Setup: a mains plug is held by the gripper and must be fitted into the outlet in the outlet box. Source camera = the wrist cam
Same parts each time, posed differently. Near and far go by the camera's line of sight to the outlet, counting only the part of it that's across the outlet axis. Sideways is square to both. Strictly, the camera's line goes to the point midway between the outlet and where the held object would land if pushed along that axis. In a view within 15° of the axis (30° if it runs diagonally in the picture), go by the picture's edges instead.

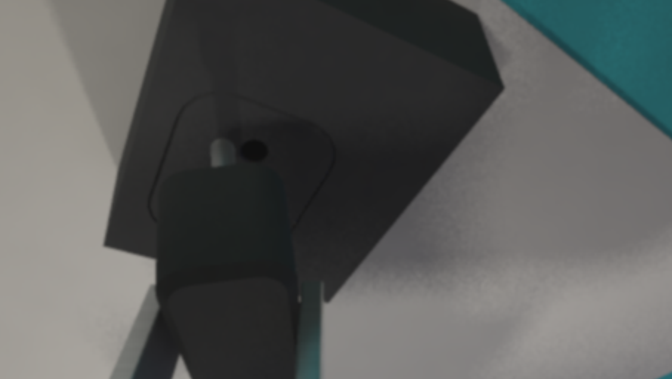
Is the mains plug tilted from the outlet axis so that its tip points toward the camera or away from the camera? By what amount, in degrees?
away, 1°
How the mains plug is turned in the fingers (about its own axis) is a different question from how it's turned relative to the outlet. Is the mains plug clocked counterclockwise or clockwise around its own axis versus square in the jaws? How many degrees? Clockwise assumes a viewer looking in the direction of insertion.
0°
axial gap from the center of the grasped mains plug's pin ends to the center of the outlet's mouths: 6 mm

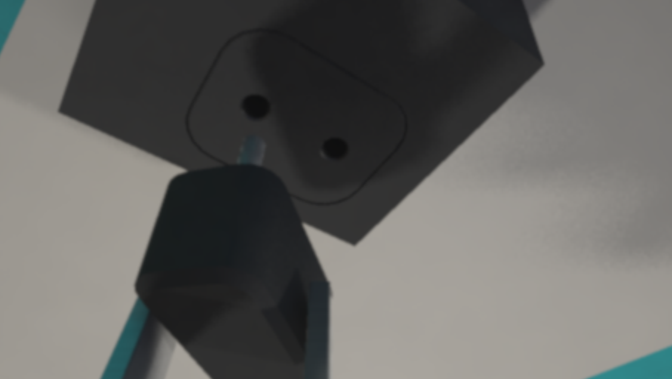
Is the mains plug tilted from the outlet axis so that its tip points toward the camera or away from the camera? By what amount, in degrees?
toward, 2°
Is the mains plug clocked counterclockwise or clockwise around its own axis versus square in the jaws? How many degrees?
counterclockwise, 14°
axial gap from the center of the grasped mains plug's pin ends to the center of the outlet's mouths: 11 mm

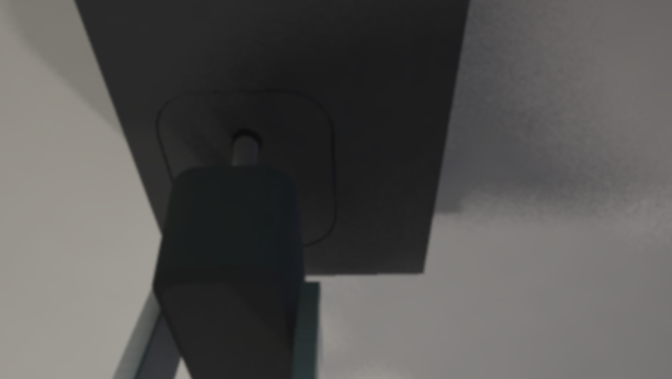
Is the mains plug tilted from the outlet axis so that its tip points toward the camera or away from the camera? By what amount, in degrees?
0°
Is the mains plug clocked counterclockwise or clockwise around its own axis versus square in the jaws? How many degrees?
0°
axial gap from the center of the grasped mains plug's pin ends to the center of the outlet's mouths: 0 mm

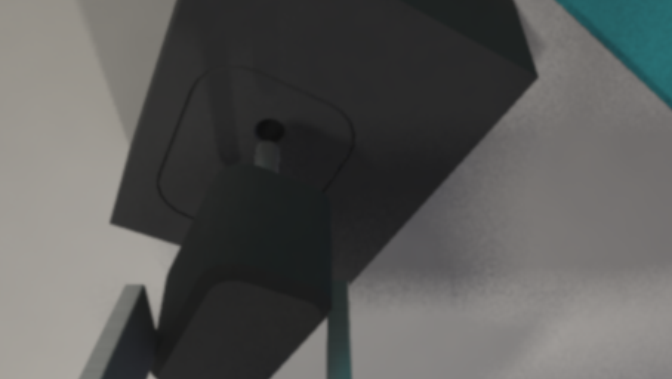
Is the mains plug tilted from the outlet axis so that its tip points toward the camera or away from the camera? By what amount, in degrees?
0°
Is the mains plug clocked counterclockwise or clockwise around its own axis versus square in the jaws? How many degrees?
clockwise, 29°
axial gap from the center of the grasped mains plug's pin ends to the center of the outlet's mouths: 5 mm

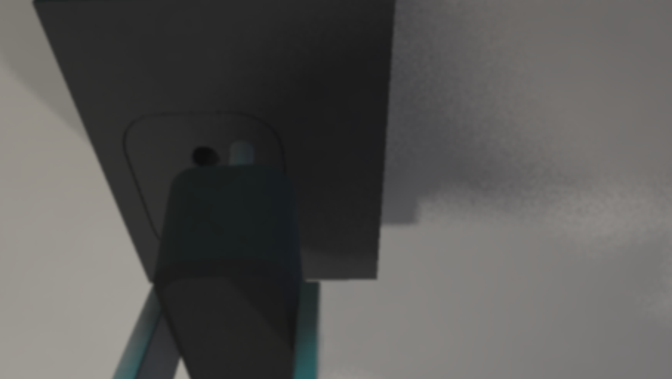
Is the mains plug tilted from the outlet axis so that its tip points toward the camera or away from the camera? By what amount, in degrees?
away, 2°
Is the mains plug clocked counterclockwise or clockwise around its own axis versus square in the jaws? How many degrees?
0°
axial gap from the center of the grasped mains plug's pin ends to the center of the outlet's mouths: 8 mm

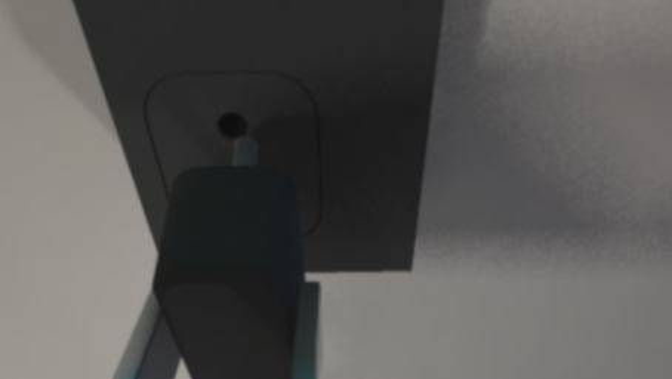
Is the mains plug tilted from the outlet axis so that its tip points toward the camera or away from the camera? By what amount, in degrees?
toward, 5°
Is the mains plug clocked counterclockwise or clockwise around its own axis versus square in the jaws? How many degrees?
0°
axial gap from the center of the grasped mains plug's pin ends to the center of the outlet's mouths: 3 mm

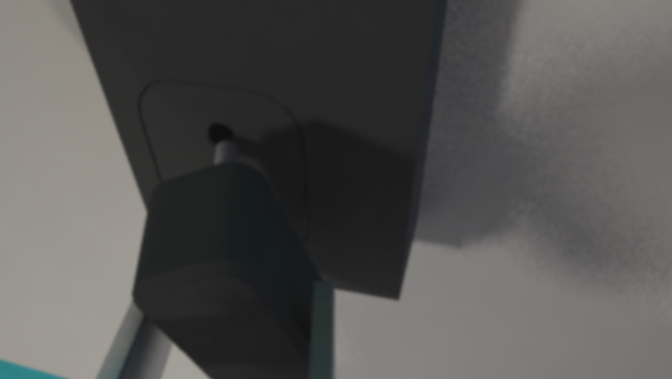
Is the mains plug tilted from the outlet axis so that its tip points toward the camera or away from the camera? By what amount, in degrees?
away, 7°
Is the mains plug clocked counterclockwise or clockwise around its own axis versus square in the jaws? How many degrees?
counterclockwise, 18°
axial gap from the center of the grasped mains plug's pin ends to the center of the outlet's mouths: 2 mm

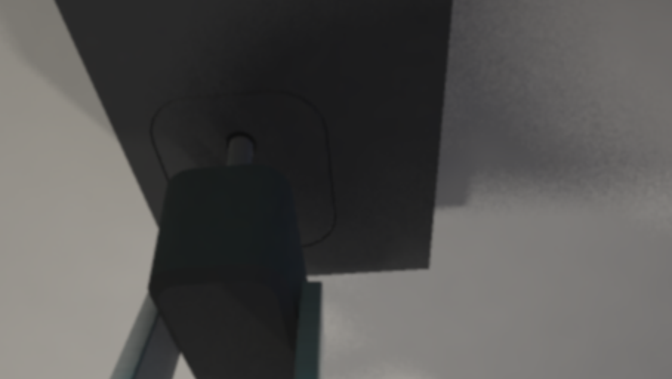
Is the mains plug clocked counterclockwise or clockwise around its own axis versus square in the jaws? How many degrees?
counterclockwise, 3°
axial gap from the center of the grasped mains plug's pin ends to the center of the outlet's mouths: 0 mm
